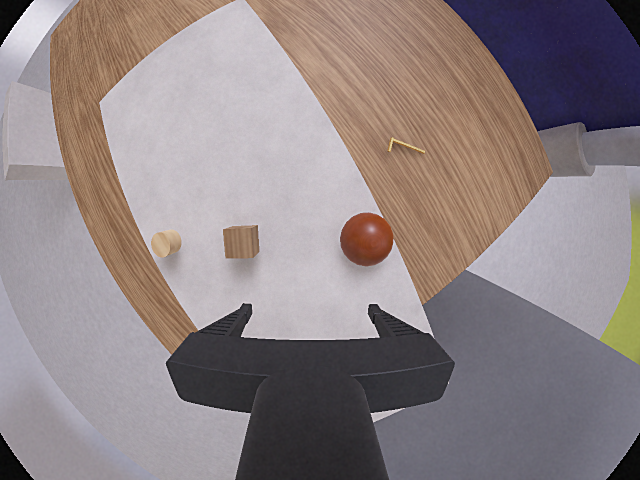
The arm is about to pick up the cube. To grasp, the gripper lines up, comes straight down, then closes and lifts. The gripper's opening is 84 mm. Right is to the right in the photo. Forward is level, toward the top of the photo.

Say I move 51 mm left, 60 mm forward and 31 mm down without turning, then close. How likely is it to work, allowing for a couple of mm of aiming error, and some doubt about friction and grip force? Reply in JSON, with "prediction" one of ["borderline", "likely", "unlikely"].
{"prediction": "borderline"}

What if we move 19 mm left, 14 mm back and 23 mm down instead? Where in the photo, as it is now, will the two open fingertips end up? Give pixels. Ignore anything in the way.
[238, 311] and [338, 313]
